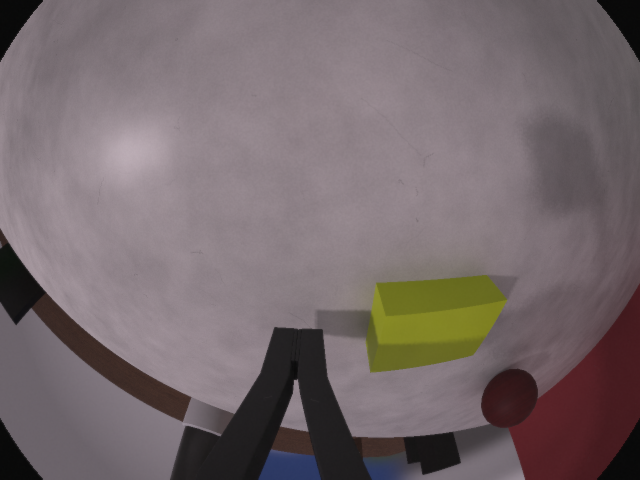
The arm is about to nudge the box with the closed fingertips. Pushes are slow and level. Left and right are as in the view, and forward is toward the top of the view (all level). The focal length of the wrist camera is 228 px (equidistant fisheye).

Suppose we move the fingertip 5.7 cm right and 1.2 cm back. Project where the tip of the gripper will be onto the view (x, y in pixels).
[406, 349]

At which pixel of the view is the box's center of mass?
[433, 325]

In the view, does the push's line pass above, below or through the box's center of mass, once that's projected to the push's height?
Below it

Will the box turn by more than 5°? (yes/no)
yes
